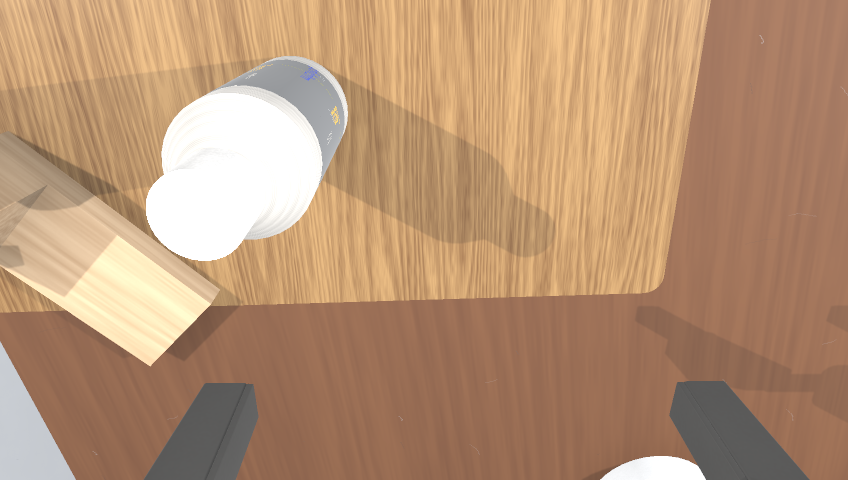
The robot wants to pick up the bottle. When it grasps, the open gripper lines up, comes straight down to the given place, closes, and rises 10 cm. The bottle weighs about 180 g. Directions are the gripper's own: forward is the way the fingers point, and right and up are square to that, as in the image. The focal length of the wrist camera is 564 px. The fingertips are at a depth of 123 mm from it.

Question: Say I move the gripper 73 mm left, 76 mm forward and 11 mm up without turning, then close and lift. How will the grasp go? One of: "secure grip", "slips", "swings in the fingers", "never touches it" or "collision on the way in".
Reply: slips

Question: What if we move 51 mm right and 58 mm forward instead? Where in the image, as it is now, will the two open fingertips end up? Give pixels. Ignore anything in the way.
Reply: [468, 273] and [758, 272]

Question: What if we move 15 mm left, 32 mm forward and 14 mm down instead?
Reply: [238, 363] and [563, 362]

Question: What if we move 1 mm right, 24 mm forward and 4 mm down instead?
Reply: [284, 350] and [634, 349]

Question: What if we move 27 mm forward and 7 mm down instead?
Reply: [285, 351] and [627, 350]
